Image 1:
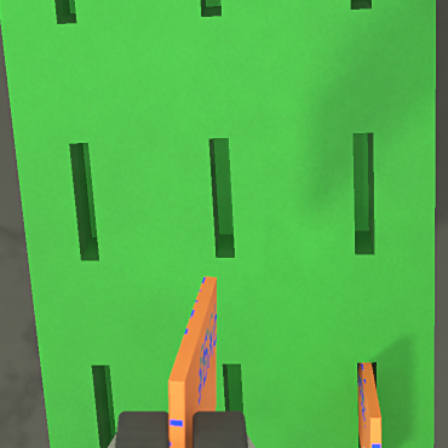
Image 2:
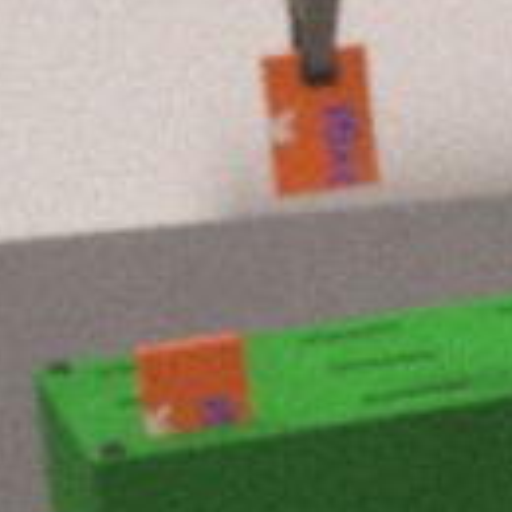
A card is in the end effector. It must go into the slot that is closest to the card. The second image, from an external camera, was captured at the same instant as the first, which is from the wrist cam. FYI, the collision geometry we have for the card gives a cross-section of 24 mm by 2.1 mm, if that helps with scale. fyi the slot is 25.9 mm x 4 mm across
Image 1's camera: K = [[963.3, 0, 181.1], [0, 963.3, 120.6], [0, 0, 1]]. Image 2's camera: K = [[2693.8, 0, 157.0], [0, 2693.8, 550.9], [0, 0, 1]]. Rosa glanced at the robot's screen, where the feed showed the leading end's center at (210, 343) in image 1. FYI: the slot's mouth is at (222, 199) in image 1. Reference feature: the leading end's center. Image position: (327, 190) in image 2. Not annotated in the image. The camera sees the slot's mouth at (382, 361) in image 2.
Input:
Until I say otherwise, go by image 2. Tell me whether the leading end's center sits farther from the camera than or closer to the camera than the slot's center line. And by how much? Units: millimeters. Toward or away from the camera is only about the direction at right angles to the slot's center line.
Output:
2.1 mm closer

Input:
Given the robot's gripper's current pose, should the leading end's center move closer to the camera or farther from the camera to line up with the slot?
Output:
farther

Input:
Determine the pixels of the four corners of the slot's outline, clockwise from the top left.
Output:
(327, 368), (433, 351), (438, 355), (331, 372)

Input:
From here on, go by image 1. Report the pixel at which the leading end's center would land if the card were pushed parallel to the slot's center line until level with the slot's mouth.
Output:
(223, 242)

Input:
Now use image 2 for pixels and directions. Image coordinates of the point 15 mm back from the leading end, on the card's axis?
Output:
(320, 125)

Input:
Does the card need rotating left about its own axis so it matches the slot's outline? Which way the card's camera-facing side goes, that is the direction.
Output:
no

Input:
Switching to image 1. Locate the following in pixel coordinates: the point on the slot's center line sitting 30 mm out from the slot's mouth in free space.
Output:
(212, 259)

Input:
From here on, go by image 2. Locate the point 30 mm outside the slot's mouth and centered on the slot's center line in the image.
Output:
(372, 236)

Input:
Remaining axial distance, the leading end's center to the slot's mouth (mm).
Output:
41.9 mm

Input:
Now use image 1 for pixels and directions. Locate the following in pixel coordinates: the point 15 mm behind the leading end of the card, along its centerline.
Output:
(196, 392)

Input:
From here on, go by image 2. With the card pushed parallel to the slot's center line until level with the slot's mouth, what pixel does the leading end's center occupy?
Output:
(343, 367)

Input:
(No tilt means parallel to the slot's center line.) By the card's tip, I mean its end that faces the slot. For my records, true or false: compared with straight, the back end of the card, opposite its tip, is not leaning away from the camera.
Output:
False

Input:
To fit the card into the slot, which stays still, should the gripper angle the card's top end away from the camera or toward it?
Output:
Angle the top end 4 degrees toward the camera.

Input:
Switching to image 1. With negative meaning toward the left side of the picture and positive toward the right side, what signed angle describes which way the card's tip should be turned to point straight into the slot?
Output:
-4°

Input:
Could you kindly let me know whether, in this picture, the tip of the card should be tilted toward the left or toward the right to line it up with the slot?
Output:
The tip should be tilted toward the left.
